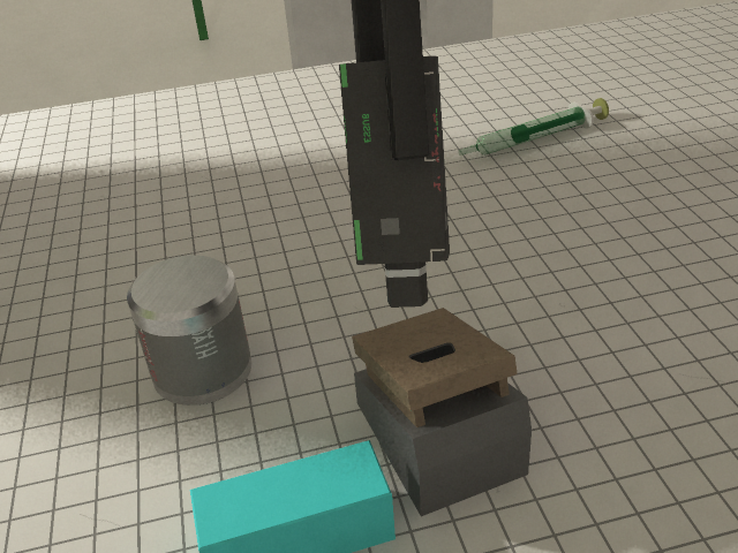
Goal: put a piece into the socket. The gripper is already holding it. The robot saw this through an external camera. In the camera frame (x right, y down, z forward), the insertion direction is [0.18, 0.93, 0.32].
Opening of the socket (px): [433, 353]
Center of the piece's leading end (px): [407, 304]
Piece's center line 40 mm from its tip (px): [397, 176]
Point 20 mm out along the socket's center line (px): [423, 296]
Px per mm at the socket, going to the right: 3.1
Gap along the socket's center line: 19 mm
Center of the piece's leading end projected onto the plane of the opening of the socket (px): [416, 358]
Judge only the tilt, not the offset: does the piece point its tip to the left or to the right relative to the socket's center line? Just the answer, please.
Left
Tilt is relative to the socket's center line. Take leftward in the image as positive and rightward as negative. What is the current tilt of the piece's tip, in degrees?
6°
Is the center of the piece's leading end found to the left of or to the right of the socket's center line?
Left
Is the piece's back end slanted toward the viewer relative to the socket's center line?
No
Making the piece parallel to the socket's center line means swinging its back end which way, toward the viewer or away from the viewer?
Toward
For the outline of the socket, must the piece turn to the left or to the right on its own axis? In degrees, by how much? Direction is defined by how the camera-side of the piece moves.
Right, 29 degrees
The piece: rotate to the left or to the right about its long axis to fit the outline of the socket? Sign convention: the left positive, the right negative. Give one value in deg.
-29
